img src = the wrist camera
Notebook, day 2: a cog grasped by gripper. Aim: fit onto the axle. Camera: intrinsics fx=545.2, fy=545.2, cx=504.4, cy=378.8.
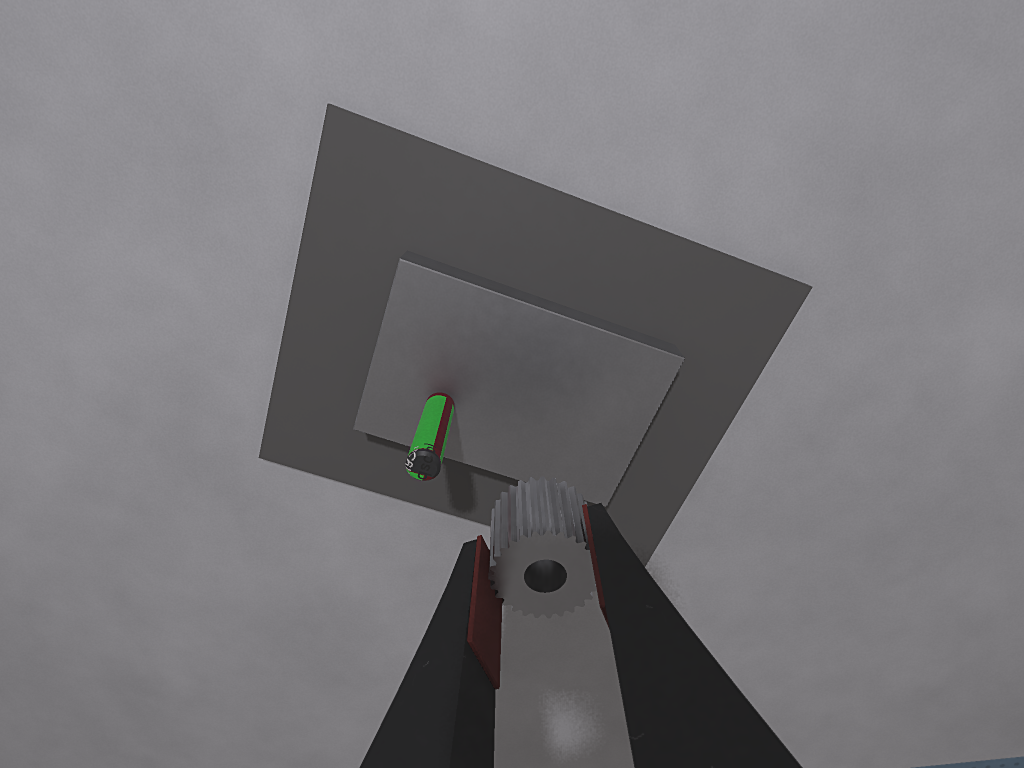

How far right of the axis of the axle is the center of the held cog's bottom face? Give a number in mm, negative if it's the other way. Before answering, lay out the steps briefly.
Leading end at (540, 517), axle at (422, 467)
Gap along the axis ≈ 6.0 mm
Pushed straight on, it lands at (539, 504)
Its miss has a component of 119.9 px right
Scale that way ≈ 3.5 px/mm
Offset = 119.9 / 3.5 = 34.3 mm
=> +34.3

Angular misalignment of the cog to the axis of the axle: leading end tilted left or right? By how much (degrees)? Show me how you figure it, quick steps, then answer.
Leading end at (540, 517)
20 mm back along its center line: (544, 569)
If it were straight, that would be at (543, 569)
The difference has a component of 1.3 px right
At about 4.05 px/mm, that's 1.3 / 4.05 = 0.3 mm
Its rear end leans asin(0.3 / 20) = 1° that way, so its leading end points left
=> 1° left

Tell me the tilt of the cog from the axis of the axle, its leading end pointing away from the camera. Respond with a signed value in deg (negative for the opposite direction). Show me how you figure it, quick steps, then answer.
Leading end at (540, 517)
20 mm back along its center line: (544, 569)
If it were straight, that would be at (543, 569)
The difference has a component of 0.6 px toward the camera
At about 3.15 px/mm, that's 0.6 / 3.15 = 0.2 mm
Its rear end leans asin(0.2 / 20) = 1° that way, so its leading end points away from the camera
=> +1

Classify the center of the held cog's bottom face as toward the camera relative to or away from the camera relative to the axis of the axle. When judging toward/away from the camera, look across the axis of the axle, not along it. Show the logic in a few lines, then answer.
Leading end at (540, 517), axle at (422, 467)
Gap along the axis ≈ 6.0 mm
Pushed straight on, it lands at (539, 504)
Its miss has a component of 25.4 px away from the camera
Scale that way ≈ 2.91 px/mm
Offset = 25.4 / 2.91 = 8.7 mm
=> away
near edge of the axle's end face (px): (423, 455)
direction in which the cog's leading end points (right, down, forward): [0.00, -0.40, 0.92]
